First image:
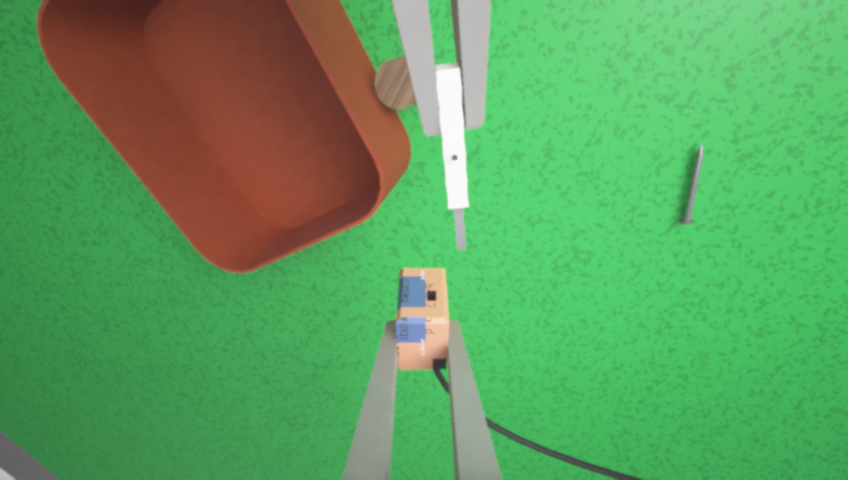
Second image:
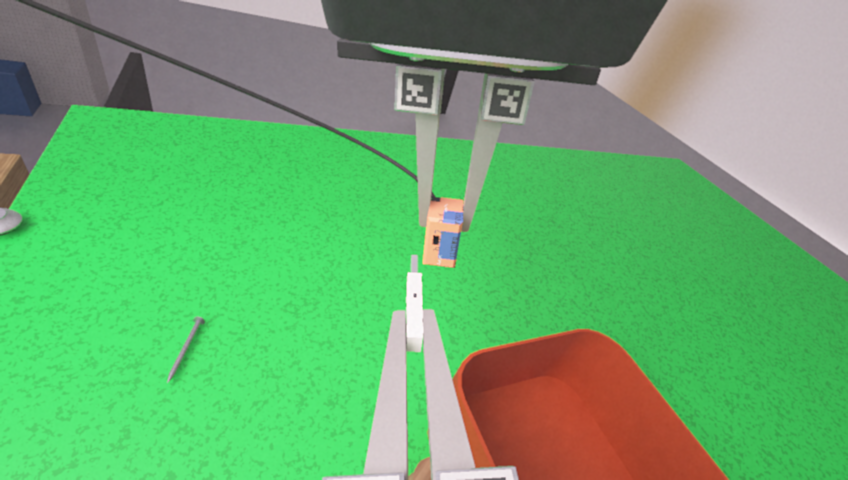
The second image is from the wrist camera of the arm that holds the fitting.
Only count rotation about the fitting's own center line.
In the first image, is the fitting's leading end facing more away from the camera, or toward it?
Away
